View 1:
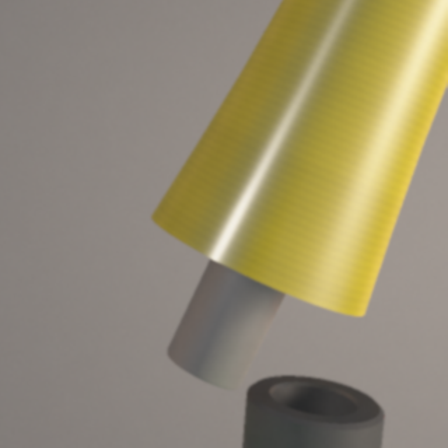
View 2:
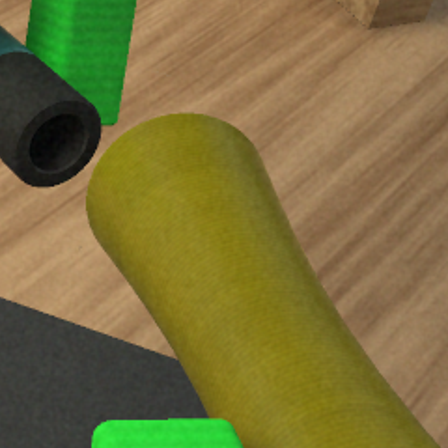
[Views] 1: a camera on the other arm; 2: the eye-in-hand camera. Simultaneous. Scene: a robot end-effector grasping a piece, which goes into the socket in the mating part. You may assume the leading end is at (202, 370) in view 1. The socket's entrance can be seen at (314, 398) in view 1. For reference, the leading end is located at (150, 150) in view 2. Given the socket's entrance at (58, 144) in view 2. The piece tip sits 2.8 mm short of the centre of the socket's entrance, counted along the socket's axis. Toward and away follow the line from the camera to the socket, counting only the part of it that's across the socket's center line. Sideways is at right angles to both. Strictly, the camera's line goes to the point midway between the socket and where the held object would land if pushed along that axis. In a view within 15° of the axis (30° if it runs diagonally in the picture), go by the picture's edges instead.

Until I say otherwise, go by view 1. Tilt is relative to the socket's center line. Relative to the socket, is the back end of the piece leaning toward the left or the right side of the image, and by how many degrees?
Toward the right side, 20 degrees
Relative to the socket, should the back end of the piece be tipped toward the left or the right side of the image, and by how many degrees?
Toward the left side, 20 degrees
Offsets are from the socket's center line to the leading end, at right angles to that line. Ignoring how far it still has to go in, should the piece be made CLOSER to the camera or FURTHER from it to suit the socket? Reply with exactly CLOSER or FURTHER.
FURTHER
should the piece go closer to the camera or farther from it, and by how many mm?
farther from the camera, 4.6 mm
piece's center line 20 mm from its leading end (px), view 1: (296, 175)
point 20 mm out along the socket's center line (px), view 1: (333, 190)
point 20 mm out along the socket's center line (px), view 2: (158, 238)
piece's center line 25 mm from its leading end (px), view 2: (214, 261)
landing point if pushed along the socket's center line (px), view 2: (136, 139)
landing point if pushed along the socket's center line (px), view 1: (199, 398)
